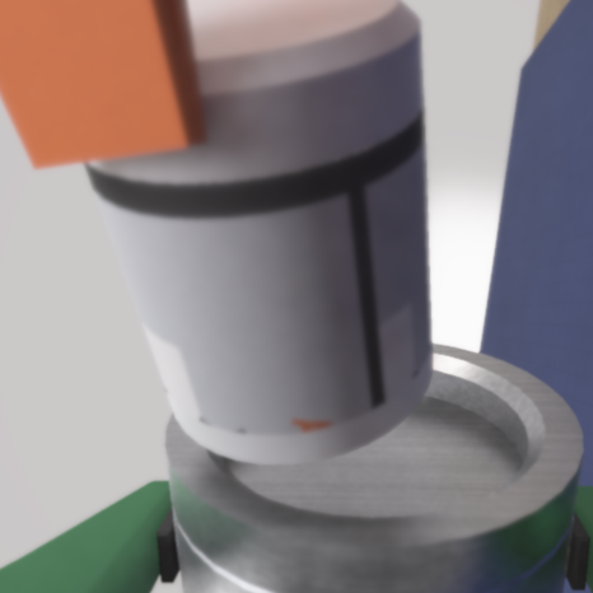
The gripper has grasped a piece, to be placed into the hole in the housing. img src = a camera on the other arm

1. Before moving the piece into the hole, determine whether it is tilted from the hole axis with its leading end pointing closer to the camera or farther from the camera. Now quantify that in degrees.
farther, 15.0 deg
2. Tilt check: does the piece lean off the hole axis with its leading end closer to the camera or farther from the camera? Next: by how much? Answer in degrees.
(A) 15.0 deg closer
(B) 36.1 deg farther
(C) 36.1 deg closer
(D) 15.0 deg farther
D
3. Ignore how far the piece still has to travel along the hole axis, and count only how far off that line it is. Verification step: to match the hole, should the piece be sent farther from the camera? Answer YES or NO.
YES
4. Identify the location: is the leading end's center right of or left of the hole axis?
left
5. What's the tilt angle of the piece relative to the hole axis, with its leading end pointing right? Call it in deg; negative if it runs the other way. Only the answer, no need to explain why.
5.9
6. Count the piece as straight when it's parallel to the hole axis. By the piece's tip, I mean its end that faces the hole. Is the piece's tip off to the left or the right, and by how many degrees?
The right, 5.9°
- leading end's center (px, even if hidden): [304, 376]
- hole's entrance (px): [372, 412]
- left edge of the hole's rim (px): [219, 415]
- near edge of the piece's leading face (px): [303, 462]
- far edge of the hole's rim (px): [366, 352]
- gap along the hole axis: 0.73 cm
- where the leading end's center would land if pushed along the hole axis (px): [305, 424]
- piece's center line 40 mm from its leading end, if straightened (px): [292, 50]
